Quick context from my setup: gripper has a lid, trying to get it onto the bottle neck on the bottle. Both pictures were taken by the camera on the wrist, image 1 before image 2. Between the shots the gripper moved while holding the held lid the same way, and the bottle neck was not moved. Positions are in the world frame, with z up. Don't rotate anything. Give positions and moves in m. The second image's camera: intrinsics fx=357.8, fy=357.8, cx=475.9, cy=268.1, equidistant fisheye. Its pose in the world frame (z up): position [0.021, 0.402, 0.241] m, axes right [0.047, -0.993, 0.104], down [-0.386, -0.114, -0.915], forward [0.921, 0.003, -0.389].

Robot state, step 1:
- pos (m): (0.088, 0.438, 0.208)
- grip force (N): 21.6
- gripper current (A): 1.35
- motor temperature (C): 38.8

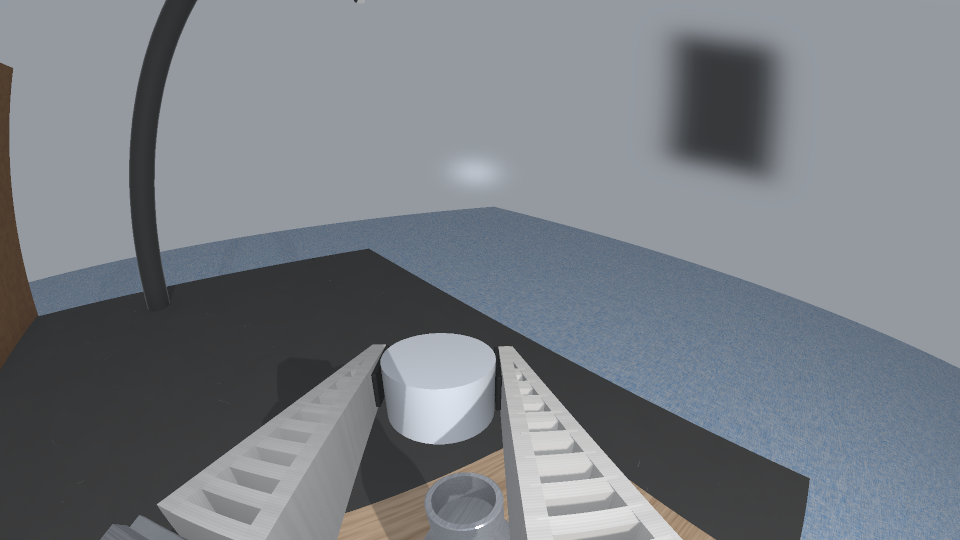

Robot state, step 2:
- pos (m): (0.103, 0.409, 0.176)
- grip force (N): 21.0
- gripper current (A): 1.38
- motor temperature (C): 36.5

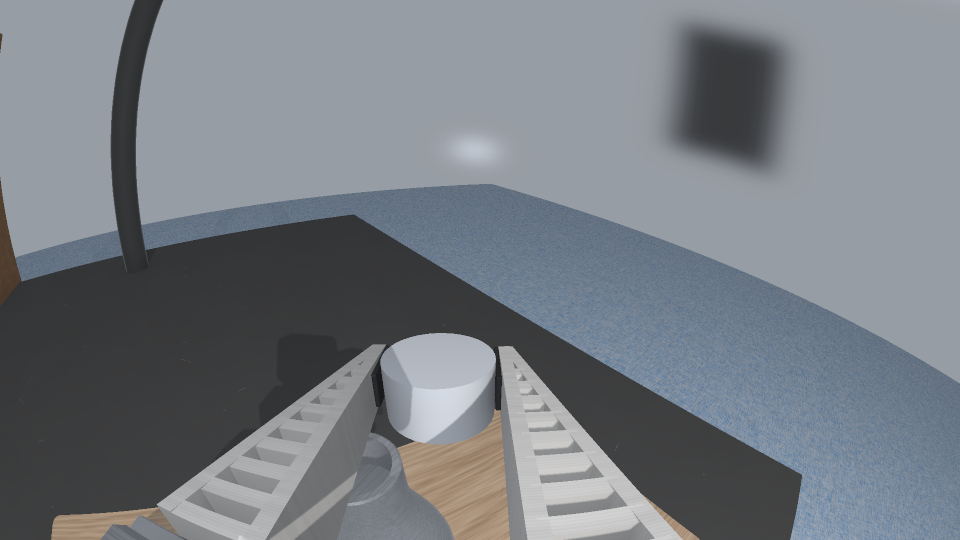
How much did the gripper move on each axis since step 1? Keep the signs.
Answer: (0.015, -0.029, -0.032)
